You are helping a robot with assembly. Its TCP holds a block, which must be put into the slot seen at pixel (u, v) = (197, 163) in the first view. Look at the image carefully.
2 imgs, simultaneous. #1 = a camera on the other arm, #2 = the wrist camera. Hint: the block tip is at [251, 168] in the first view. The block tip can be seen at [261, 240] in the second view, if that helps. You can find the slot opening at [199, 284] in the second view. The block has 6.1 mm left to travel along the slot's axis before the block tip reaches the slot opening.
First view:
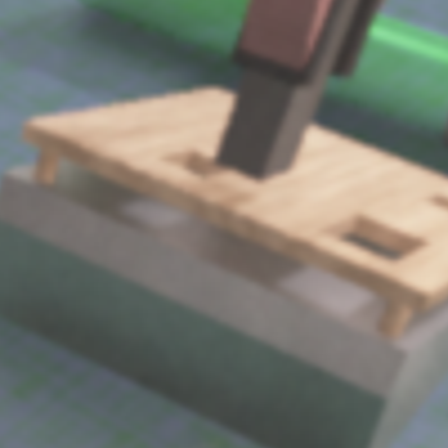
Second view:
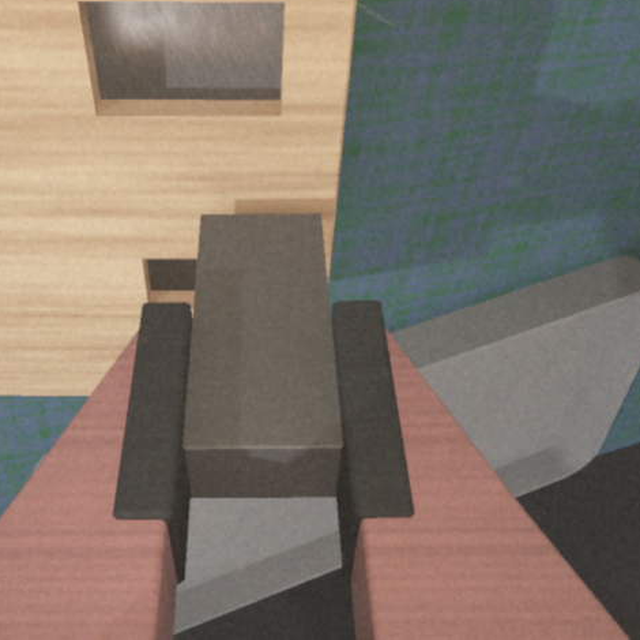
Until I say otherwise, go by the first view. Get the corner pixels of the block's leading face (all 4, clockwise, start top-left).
[211, 163], [243, 154], [291, 173], [260, 183]

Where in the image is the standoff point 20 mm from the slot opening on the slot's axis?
[228, 76]

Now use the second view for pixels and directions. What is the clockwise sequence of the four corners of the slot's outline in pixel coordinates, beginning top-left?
[141, 258], [254, 258], [254, 308], [148, 308]

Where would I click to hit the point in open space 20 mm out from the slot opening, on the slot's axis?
[193, 372]

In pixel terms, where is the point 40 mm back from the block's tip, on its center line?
[262, 459]

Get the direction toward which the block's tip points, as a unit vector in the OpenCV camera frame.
[0.00, -0.70, 0.72]

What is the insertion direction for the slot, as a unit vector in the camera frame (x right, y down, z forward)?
[0.00, -0.70, 0.72]

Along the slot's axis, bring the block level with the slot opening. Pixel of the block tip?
[260, 215]

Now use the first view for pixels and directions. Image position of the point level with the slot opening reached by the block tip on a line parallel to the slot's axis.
[241, 195]

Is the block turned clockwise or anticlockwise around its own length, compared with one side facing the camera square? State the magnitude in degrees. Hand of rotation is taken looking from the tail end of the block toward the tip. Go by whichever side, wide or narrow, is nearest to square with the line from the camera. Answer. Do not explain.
clockwise, 18 deg

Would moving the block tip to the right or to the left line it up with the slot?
left

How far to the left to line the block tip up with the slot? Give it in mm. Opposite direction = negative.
11.6

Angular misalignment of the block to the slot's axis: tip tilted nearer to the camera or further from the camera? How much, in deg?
0 deg

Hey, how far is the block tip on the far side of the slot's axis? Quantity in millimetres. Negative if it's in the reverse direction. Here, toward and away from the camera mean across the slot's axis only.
-15.6

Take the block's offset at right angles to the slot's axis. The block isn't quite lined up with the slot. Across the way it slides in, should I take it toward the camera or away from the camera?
away

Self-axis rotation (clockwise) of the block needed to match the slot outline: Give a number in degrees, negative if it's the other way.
1

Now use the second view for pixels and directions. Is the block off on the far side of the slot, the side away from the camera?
No

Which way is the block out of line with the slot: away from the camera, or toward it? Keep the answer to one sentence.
It is out of line toward the camera.
